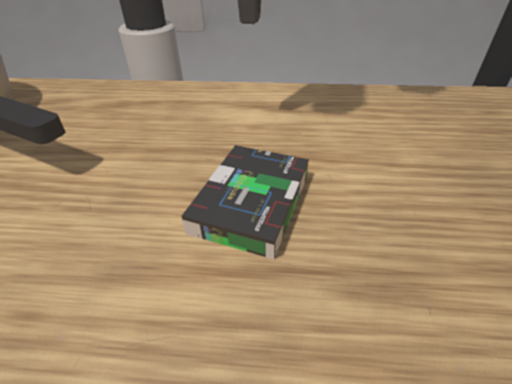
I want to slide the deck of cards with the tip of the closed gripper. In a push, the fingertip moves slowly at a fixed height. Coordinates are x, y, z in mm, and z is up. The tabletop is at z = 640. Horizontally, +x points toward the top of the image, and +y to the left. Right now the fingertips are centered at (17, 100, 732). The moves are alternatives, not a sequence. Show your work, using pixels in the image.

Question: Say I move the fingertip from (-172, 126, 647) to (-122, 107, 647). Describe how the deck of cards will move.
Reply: Center of mass: (251, 194)
Path: (201, 286) to (239, 218)
Looking along the push, its line passes 1 mm right of the center of mass.
That leaves almost no lever to turn it.
Answer: It slides along with almost no turn.

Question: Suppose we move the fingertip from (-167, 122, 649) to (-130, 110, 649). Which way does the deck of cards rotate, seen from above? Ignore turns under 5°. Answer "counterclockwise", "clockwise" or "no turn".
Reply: Center of mass: (251, 194)
Path: (207, 275) to (234, 225)
The line of the push goes through the center of mass.
That leaves almost no lever to turn it.
Answer: no turn

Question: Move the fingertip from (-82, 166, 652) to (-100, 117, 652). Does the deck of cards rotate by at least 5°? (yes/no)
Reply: Center of mass: (251, 194)
Path: (161, 176) to (225, 191)
Looking along the push, its line passes 7 mm right of the center of mass.
Pushing on the right turns it counterclockwise.
Answer: yes
